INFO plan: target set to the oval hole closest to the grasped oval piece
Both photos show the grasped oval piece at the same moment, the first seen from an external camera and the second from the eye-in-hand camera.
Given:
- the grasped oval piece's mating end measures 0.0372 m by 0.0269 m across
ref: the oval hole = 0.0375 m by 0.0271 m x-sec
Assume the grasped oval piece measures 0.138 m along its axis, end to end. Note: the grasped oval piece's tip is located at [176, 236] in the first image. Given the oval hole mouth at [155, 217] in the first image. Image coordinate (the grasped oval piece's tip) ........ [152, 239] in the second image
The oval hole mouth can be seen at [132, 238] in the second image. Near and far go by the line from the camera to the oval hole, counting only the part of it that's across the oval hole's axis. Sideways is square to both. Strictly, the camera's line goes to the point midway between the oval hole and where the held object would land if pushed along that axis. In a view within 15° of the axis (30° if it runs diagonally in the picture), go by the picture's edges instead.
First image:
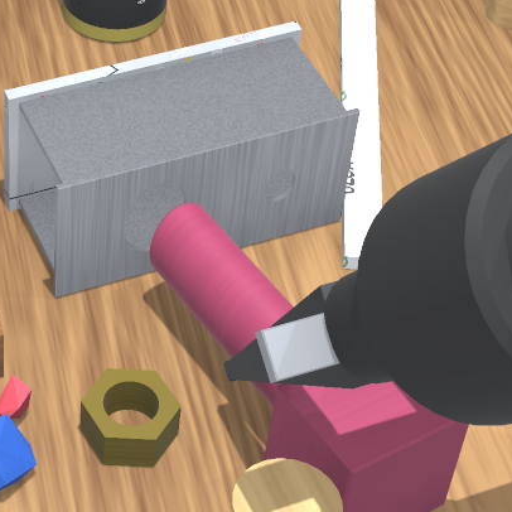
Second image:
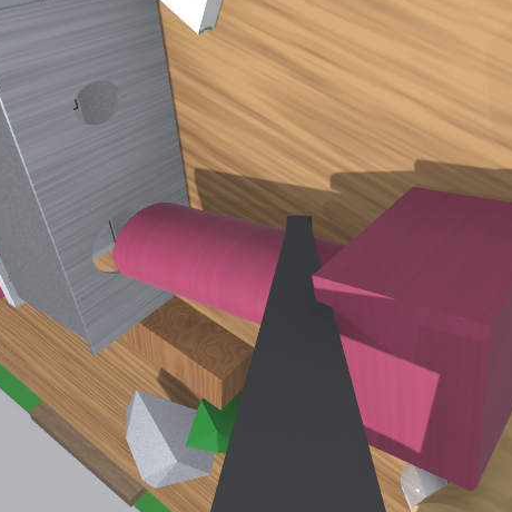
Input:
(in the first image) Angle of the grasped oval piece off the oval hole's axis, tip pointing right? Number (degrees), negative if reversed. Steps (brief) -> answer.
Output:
Tip at [176, 236]
50 mm back along its center line: [251, 320]
If it were straight, that would be at [230, 328]
The difference has a component of 21.5 px right
At about 2.68 px/mm, that's 21.5 / 2.68 = 8.0 mm
Its rear end leans asin(8.0 / 50) = 9° that way, so its tip points left
So: -9
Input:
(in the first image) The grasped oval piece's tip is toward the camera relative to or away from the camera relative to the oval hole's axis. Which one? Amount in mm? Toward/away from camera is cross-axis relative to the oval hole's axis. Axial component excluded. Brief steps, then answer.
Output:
The first image: tip at [176, 236], oval hole at [155, 217]
The second image: tip at [152, 239], oval hole at [132, 238]
Let g be the gap along the axis, d the offset away from the first image's camera, and s the offset to the right in the first image
s ≈ 3.6 mm
In the first image it looks 10.5 mm out along the axis: 0.78 g + 0.63 d = 10.5
In the second image it looks -2.9 mm across the axis (down is positive): -0.96 d - 0.27 s = -2.9
Solving: g = 11.8 mm, d = 2.0 mm
So: away, 2.0 mm
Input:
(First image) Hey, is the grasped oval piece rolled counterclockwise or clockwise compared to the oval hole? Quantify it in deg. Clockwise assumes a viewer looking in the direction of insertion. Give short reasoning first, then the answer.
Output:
Across its tip, its midline runs from [150, 247] to [202, 226]
Matched to the oval hole, that would run from [150, 247] to [202, 225]
So it's rolled about 1° clockwise
So: clockwise, 1°
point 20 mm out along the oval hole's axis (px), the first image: [175, 252]
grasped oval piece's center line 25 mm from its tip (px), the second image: [198, 253]
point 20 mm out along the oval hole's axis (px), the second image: [168, 255]
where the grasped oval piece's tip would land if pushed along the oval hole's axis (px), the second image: [130, 229]
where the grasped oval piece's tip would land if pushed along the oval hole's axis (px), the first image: [164, 216]
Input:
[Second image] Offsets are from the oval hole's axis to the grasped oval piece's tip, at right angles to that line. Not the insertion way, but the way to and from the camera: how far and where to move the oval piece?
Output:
2.9 mm farther from the camera
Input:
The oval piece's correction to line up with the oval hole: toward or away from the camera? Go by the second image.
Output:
Away
